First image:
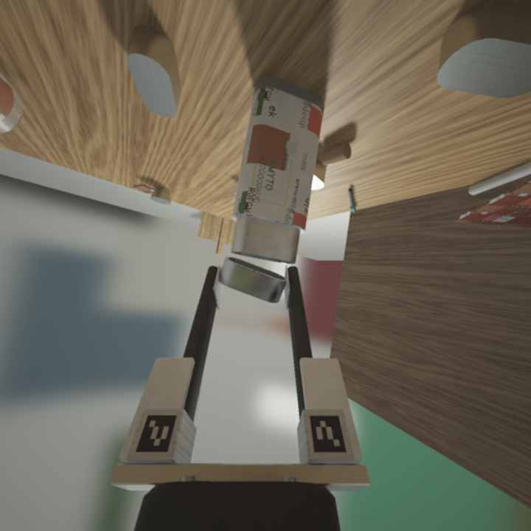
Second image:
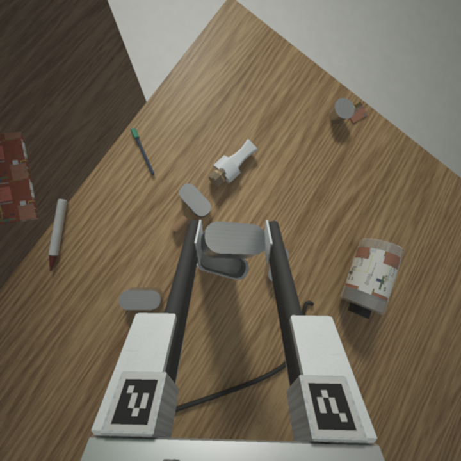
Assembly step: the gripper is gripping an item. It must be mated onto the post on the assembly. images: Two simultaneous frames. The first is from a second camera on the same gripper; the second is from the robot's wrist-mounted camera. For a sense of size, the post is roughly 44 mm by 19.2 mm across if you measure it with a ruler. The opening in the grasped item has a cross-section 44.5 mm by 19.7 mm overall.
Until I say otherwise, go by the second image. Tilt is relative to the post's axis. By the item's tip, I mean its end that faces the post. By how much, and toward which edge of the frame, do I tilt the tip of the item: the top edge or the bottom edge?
14° toward the top edge
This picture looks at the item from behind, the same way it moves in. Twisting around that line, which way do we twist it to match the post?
Clockwise.
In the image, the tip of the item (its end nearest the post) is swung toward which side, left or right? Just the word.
left
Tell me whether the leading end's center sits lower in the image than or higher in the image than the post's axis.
Higher
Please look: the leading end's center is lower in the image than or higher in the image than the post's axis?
Higher
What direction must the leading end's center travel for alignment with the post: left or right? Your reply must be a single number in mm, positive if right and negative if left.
-4.3
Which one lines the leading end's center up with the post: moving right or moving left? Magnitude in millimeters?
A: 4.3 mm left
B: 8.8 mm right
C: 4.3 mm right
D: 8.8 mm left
A
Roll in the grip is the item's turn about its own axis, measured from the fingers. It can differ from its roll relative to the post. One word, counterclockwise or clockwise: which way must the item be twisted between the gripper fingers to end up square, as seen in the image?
clockwise
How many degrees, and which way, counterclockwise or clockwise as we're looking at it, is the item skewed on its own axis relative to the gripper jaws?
3 degrees counterclockwise
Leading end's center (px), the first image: (256, 268)
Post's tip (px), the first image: (263, 258)
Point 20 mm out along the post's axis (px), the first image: (258, 288)
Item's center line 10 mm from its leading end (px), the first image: (252, 280)
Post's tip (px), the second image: (223, 264)
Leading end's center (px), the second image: (229, 243)
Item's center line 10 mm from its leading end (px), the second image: (233, 240)
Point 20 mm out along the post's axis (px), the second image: (226, 266)
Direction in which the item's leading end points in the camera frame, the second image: [-0.33, 0.29, 0.90]
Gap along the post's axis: 6.3 mm
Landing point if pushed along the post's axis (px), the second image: (228, 243)
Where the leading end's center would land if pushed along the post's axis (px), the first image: (258, 259)
